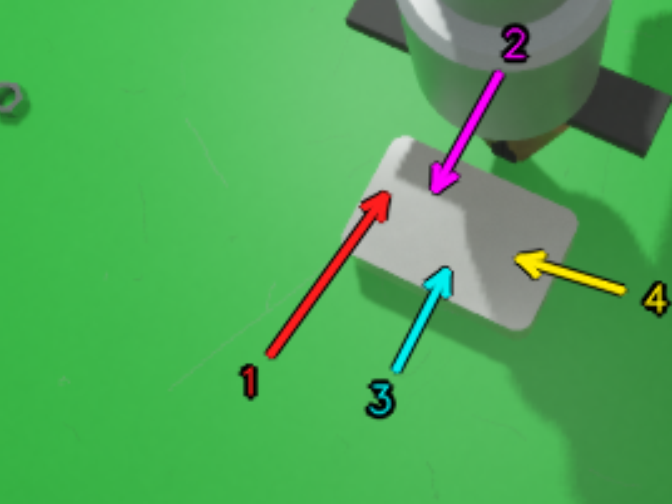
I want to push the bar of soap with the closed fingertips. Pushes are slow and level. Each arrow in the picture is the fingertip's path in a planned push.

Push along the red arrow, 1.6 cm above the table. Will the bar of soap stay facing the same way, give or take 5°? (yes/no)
no
